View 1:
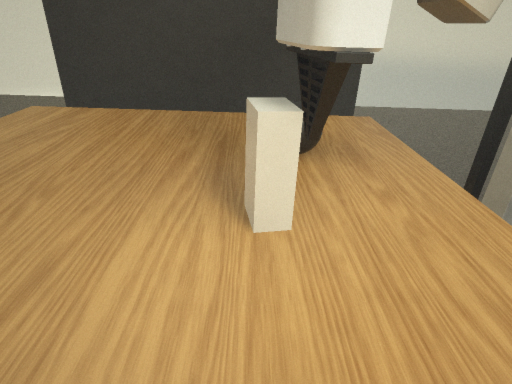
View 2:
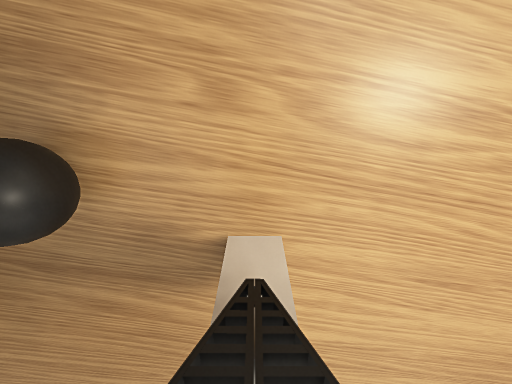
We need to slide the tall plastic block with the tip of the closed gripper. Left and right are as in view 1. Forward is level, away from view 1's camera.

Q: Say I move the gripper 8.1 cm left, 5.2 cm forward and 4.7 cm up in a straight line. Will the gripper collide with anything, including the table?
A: Yes
